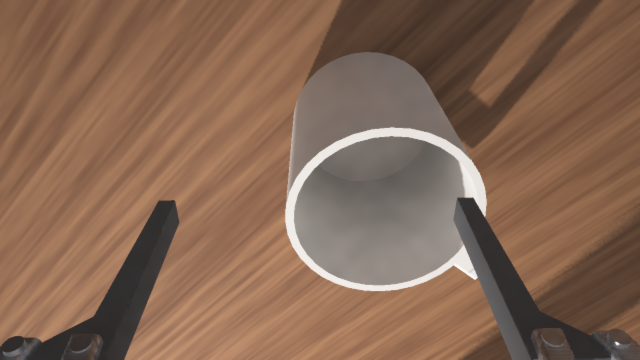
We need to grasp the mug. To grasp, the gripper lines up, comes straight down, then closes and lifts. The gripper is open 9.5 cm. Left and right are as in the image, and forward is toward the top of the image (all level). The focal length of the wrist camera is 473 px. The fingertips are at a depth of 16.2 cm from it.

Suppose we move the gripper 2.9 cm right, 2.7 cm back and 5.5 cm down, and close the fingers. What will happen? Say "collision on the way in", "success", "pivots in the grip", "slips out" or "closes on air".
success

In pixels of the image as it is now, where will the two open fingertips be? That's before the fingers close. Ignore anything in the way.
(276, 189) and (478, 187)

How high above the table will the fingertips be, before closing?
6.5 cm

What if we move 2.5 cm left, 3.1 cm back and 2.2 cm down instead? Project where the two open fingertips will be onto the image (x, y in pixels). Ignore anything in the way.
(141, 242) and (369, 240)

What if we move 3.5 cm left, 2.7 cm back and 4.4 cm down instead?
(132, 205) and (343, 202)

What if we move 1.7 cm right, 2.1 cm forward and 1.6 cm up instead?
(209, 184) and (536, 181)

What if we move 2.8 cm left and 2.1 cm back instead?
(108, 259) and (369, 256)
